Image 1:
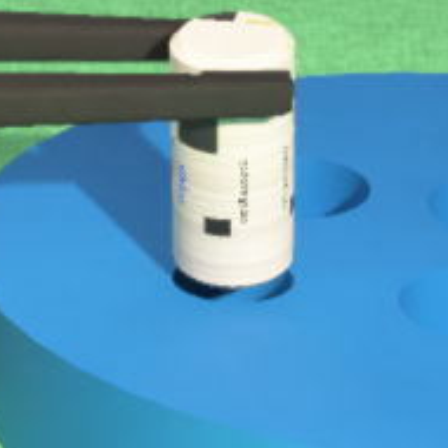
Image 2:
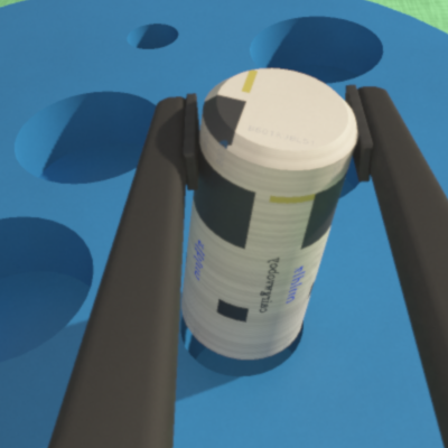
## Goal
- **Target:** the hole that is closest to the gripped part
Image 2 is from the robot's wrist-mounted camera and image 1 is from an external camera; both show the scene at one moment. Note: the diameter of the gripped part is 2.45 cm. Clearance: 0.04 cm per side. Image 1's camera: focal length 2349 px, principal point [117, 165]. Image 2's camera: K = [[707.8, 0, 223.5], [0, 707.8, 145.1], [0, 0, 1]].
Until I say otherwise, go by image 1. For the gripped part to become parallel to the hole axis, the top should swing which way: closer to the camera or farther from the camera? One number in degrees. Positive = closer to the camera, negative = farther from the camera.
-10
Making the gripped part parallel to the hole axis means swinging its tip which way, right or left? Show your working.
Tip at [233, 262]
50 mm back along its center line: [232, 46]
If it were straight, that would be at [240, 30]
The difference has a component of 7.9 px left
At about 5.06 px/mm, that's 7.9 / 5.06 = 1.6 mm
Its top leans asin(1.6 / 50) = 2° that way, so its tip points right
So: Left
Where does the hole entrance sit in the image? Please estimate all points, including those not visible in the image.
[232, 278]
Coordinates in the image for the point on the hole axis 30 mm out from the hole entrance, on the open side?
[237, 142]
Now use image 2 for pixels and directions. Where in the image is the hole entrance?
[241, 323]
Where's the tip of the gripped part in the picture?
[241, 311]
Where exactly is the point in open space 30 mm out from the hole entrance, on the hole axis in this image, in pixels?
[234, 217]
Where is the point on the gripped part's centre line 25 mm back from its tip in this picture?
[258, 227]
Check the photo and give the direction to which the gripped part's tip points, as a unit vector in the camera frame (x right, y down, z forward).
[-0.11, 0.76, 0.65]
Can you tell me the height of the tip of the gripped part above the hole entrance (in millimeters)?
3.7
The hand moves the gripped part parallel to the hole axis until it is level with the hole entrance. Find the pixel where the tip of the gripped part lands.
[242, 323]
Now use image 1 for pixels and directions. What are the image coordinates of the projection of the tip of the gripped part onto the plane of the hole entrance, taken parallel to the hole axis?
[232, 278]
